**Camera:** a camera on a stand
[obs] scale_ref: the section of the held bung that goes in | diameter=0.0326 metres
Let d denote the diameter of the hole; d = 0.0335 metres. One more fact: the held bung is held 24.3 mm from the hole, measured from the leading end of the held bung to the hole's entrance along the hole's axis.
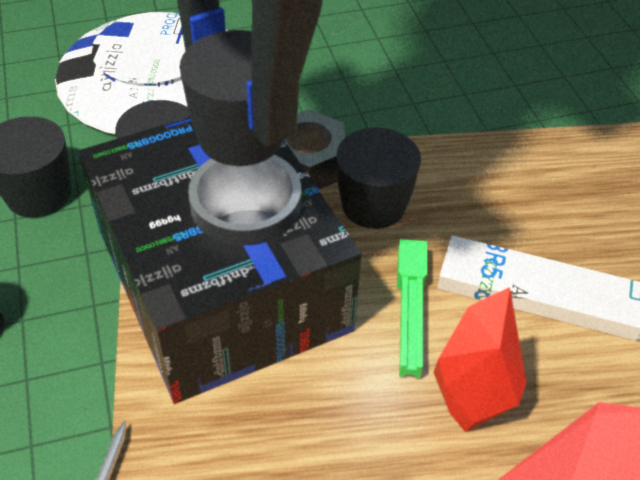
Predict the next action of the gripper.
It's lined up and straight, so slide it straight in.
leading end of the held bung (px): [241, 136]
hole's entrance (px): [245, 188]
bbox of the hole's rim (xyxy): [197, 155, 292, 223]
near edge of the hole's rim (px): [247, 223]
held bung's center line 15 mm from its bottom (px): [239, 101]
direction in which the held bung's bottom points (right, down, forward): [-0.02, 0.65, 0.76]
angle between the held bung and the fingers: 0°
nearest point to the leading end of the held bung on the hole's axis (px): [241, 136]
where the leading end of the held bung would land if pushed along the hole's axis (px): [244, 188]
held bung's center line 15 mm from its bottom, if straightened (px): [238, 101]
